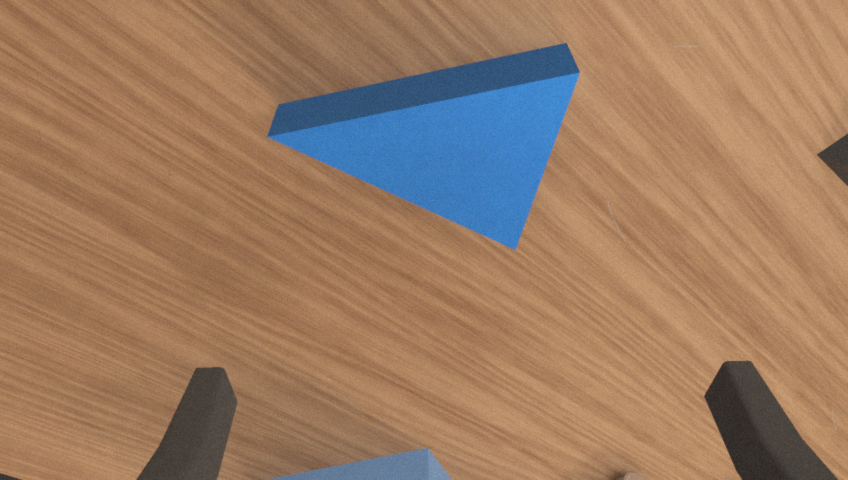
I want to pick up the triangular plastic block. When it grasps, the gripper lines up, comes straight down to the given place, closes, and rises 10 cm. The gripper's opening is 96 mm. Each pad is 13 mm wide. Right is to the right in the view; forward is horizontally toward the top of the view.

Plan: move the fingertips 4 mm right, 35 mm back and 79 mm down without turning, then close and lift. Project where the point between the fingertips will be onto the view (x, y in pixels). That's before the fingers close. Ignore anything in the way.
[460, 243]

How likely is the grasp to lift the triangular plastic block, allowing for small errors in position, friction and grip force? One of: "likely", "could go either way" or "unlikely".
unlikely

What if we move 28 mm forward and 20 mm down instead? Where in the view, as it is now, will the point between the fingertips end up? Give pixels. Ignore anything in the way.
[473, 211]

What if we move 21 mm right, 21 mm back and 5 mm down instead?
[556, 417]

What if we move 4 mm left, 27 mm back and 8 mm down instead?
[445, 420]

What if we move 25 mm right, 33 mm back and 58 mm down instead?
[533, 284]
